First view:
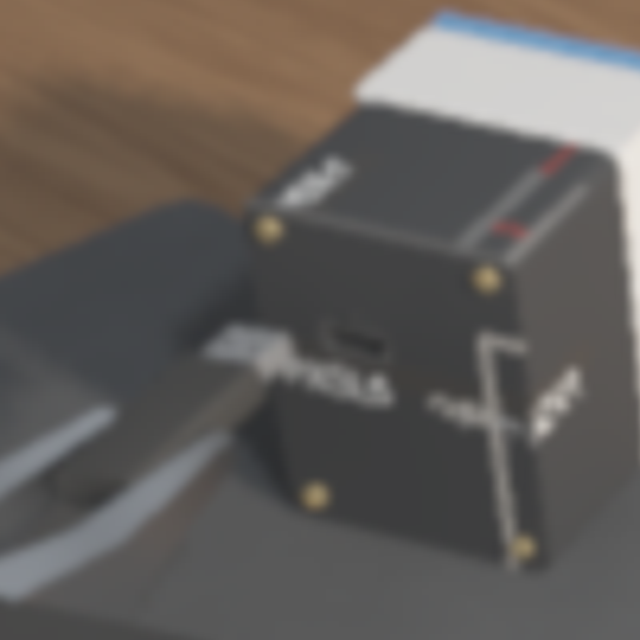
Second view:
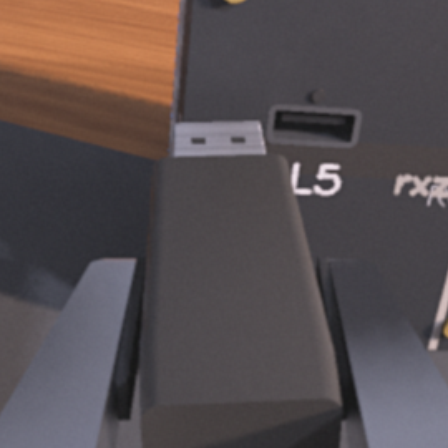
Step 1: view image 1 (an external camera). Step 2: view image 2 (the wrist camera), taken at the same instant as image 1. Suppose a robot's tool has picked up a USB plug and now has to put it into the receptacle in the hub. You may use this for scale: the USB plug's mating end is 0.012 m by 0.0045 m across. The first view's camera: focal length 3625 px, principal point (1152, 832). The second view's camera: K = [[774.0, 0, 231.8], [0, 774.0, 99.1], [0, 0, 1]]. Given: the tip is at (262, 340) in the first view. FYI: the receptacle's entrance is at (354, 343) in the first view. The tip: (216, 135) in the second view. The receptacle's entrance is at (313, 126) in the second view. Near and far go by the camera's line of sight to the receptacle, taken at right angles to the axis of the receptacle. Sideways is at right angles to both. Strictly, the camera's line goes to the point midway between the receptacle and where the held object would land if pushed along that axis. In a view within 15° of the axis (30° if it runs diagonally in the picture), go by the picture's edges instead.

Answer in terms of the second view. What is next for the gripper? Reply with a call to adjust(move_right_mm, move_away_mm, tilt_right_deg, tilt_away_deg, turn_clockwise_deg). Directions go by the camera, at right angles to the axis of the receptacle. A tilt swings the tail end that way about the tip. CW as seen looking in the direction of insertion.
adjust(14.1, 5.2, 0, 0, 6)
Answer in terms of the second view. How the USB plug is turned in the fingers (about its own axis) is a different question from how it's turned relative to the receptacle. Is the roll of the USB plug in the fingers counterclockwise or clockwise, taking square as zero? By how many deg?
0.0°
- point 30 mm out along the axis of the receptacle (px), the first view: (263, 430)
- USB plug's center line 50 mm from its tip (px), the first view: (102, 488)
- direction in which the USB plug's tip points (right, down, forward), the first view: [0.37, -0.60, 0.71]
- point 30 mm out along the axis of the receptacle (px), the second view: (353, 244)
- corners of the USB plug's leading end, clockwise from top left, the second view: (173, 122), (259, 120), (259, 148), (174, 150)
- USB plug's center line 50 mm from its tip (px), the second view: (240, 418)
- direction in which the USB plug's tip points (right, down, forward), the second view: [-0.06, -0.42, 0.90]
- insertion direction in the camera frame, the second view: [-0.06, -0.42, 0.90]
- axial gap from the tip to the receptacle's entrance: 6.4 mm
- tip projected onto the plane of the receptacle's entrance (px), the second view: (215, 115)
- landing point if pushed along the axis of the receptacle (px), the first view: (282, 322)
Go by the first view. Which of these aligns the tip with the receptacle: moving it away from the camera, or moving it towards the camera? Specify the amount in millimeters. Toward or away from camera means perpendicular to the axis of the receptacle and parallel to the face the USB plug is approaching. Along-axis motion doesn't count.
towards, 9.9 mm
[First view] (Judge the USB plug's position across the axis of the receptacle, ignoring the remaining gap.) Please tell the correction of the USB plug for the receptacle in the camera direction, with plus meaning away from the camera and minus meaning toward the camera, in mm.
-9.9 mm
